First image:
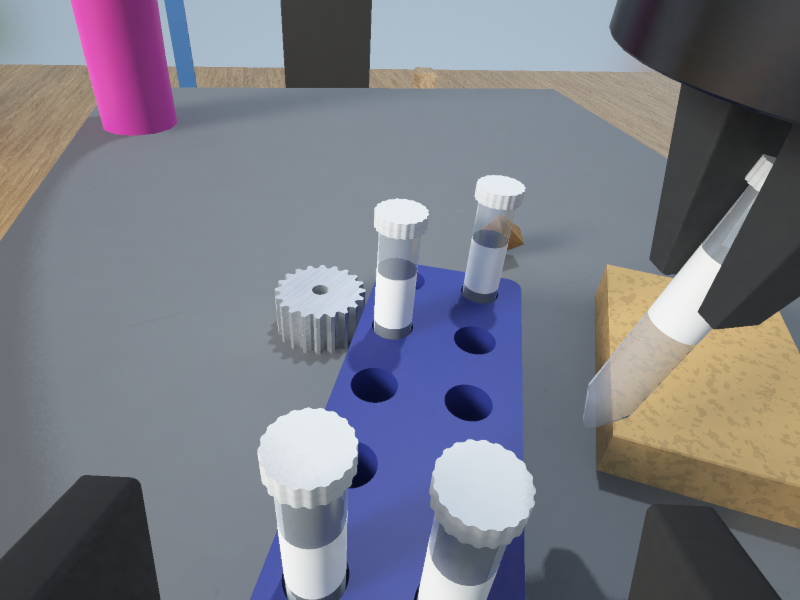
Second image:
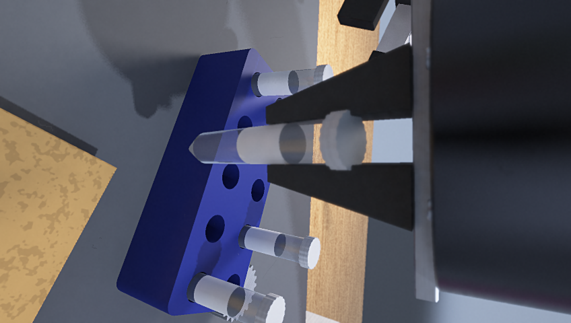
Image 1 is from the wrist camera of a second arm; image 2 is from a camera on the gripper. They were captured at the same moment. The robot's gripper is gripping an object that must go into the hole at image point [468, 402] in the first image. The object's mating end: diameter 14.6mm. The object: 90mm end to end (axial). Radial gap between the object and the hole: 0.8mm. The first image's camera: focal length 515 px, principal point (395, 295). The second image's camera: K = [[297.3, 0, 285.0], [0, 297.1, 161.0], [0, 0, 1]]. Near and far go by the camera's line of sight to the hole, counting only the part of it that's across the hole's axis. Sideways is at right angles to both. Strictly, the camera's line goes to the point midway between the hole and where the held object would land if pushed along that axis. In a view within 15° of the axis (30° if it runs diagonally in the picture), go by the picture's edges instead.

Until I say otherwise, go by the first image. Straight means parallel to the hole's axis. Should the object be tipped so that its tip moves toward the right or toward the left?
Its tip should move toward the right.
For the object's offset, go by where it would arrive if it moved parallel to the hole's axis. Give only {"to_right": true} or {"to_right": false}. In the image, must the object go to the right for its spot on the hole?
{"to_right": false}
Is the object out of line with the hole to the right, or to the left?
right
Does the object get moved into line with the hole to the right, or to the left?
left
